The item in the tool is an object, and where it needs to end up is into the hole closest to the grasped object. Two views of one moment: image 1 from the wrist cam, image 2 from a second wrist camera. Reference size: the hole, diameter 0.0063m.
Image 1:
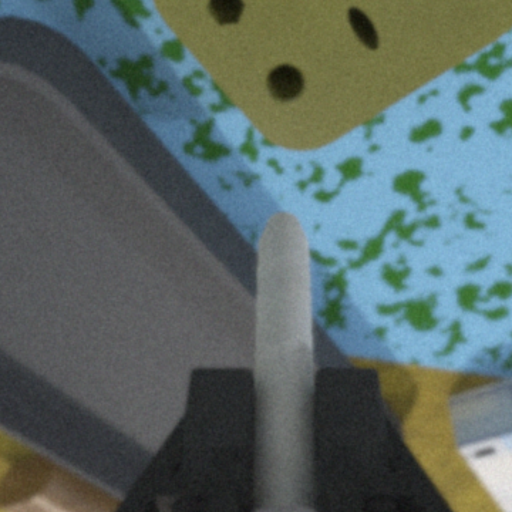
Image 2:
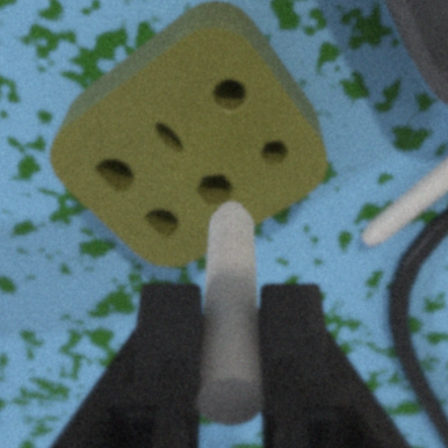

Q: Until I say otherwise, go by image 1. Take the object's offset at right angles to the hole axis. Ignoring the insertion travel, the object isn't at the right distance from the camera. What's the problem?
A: It's too close to the camera.
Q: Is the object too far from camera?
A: No
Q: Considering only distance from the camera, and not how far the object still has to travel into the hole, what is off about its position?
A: It is too close to the camera
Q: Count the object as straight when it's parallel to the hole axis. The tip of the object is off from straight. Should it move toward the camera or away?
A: away
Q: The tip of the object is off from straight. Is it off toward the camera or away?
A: toward
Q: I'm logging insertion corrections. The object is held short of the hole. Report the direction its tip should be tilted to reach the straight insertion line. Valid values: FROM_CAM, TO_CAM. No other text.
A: FROM_CAM
